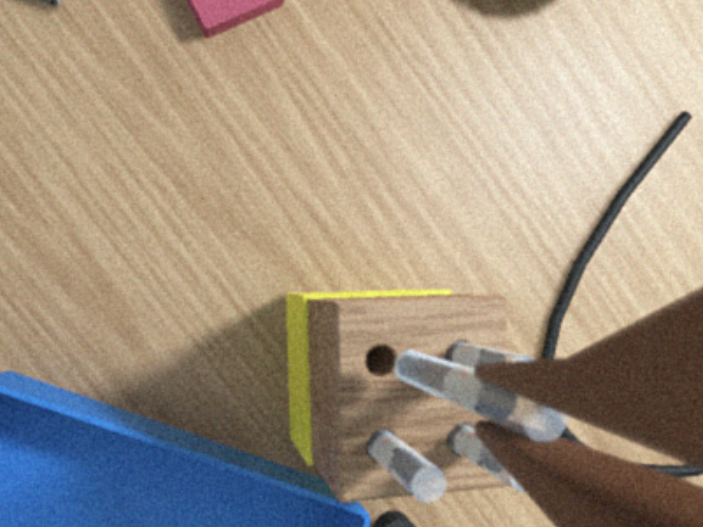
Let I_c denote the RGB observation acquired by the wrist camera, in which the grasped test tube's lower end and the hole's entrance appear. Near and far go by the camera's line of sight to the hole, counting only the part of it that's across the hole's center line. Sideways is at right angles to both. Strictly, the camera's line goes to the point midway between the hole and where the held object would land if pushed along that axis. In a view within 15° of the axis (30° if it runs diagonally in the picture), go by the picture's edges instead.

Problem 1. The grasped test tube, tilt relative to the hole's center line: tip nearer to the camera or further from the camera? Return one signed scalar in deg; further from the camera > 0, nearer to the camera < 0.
-1

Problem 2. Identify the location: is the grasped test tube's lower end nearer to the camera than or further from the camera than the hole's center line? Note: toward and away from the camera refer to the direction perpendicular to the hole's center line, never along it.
Further

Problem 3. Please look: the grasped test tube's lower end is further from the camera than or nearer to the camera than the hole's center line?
Further
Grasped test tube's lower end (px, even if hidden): [408, 365]
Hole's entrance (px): [380, 361]
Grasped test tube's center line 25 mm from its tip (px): [438, 377]
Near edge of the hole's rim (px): [366, 355]
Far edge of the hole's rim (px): [394, 366]
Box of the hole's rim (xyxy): [365, 345, 395, 376]
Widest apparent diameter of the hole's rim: 31 px
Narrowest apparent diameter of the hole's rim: 30 px
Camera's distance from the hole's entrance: 22.4 cm
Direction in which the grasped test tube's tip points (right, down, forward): [-0.23, -0.01, 0.97]
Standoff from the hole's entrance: 0.0152 m
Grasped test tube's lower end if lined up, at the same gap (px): [394, 366]
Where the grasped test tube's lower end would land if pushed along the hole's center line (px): [394, 360]
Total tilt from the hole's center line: 1°
